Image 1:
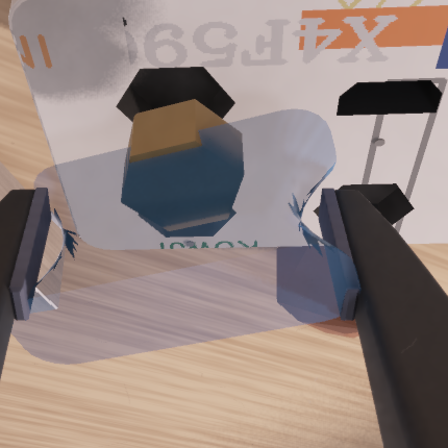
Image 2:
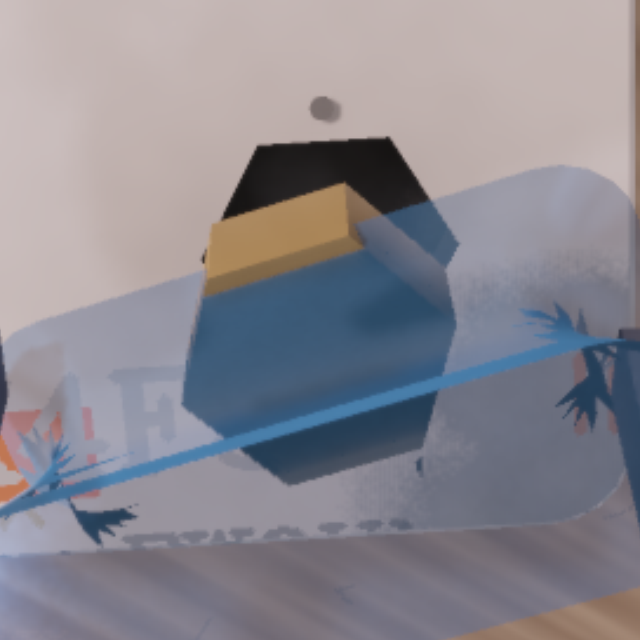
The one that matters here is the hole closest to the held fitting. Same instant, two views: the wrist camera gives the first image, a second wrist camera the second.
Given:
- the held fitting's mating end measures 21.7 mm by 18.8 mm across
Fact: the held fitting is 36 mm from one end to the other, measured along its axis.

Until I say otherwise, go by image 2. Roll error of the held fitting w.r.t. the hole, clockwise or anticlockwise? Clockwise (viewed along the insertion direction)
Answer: Anticlockwise

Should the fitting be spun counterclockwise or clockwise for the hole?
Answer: Clockwise

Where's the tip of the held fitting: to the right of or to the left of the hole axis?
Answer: Left

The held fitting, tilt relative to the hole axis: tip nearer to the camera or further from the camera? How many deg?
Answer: 9.3° nearer

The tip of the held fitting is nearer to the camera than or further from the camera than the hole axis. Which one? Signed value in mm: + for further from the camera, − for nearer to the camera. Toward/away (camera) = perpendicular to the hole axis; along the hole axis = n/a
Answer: +1.2
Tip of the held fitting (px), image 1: (182, 144)
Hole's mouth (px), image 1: (175, 104)
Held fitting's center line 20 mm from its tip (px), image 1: (180, 228)
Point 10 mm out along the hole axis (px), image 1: (174, 146)
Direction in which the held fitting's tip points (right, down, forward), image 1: [0.01, -0.72, 0.69]
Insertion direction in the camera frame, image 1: [0.01, -0.83, 0.56]
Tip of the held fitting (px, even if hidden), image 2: (315, 300)
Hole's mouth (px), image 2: (330, 251)
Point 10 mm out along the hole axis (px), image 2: (332, 283)
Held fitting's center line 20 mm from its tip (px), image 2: (319, 424)
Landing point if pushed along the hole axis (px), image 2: (313, 266)
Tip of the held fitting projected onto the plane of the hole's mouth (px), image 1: (183, 100)
